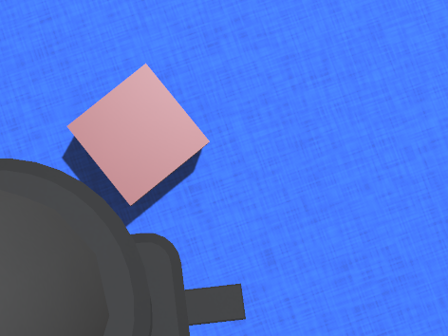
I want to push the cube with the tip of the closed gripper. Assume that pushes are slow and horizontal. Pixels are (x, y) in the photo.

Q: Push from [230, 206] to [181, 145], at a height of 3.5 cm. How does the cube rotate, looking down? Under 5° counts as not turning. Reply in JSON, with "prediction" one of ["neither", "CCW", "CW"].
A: {"prediction": "CCW"}
